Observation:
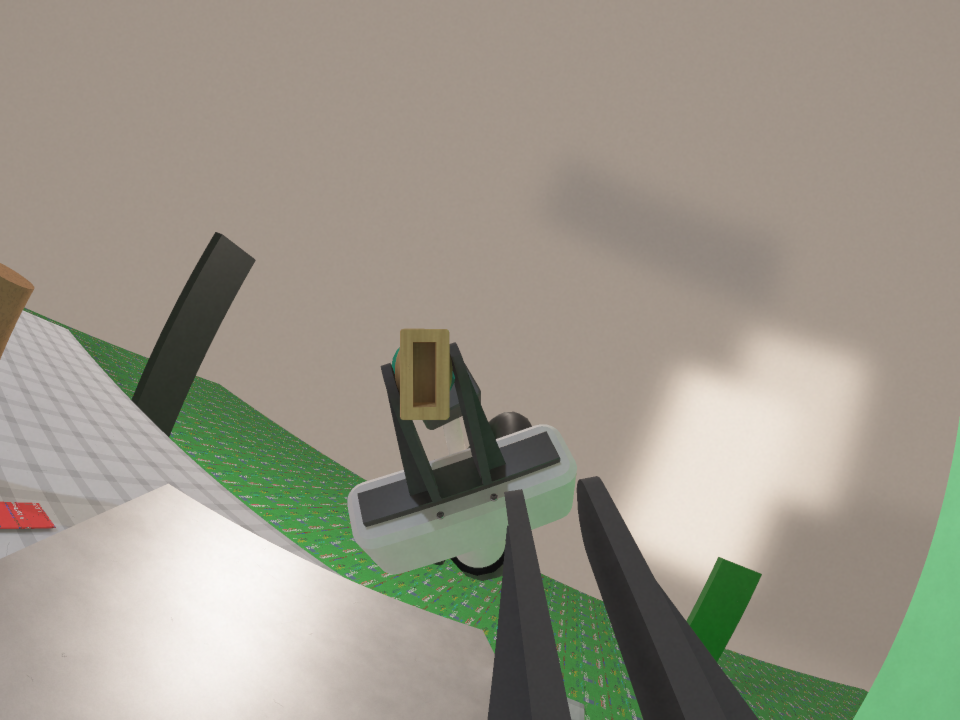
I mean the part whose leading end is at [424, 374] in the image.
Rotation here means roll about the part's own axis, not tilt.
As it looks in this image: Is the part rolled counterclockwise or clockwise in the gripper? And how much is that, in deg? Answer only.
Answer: clockwise, 18°
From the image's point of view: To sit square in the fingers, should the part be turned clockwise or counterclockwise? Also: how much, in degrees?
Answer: counterclockwise, 18°
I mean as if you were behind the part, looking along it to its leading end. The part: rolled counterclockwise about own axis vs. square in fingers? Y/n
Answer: yes
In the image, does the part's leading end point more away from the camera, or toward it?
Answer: toward
